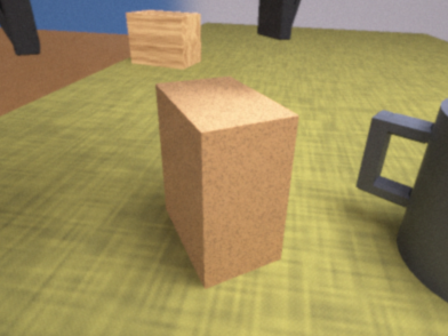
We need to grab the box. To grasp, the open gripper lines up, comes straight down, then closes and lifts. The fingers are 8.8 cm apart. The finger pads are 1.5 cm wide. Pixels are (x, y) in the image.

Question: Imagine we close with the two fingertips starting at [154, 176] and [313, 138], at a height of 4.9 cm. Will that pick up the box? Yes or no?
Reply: Yes
